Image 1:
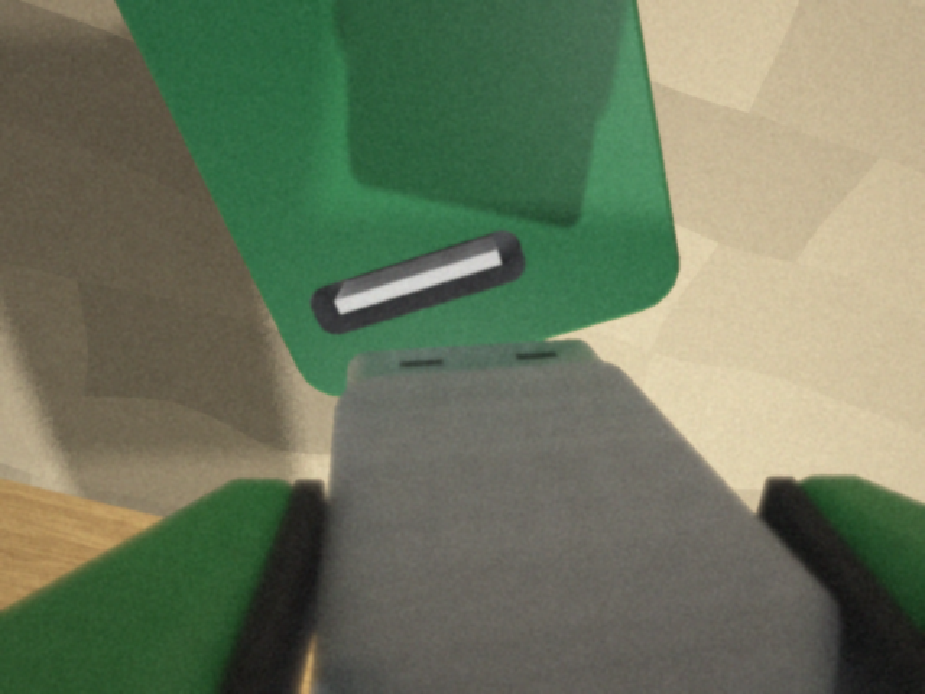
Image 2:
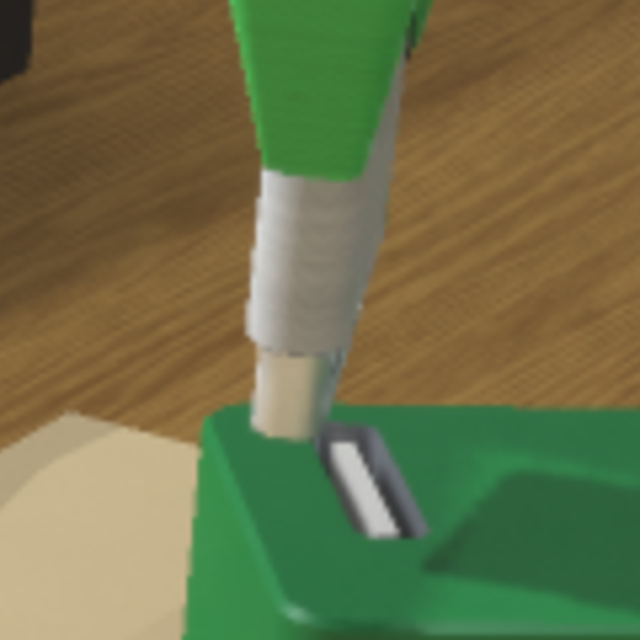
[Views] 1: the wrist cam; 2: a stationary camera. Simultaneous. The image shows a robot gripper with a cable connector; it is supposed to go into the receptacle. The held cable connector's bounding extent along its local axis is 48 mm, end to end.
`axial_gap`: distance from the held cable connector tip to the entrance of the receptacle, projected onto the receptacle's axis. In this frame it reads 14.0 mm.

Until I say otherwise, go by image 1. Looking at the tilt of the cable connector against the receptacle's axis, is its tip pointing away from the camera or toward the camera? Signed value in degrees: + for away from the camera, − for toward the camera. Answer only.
+2

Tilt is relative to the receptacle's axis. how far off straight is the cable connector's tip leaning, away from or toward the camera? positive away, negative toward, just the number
+2°

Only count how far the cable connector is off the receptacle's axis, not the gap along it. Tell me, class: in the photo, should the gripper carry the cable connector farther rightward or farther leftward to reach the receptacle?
It should carry it farther leftward.

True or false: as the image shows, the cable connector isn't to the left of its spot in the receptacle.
True

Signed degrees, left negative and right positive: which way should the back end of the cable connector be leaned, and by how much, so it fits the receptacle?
-8°

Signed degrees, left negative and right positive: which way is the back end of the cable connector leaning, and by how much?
+8°

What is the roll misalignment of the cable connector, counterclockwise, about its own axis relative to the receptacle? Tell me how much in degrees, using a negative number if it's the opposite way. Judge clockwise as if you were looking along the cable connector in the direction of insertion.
-18

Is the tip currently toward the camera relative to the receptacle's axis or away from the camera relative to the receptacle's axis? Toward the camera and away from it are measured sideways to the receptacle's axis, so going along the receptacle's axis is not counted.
away

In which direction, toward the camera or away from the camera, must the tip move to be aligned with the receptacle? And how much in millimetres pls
toward, 6 mm
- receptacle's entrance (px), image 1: (416, 284)
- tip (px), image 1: (473, 369)
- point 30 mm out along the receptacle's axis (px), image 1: (398, 389)
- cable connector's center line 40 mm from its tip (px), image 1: (580, 648)
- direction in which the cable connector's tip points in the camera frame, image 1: [-0.15, -0.40, 0.90]
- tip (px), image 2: (307, 366)
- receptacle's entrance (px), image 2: (365, 479)
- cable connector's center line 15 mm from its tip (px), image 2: (322, 230)
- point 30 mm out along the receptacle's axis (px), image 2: (396, 196)
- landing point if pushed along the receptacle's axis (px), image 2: (293, 497)
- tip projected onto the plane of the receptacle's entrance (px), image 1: (470, 325)

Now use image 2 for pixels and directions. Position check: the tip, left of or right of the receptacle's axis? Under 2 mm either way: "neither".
left

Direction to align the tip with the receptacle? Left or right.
right
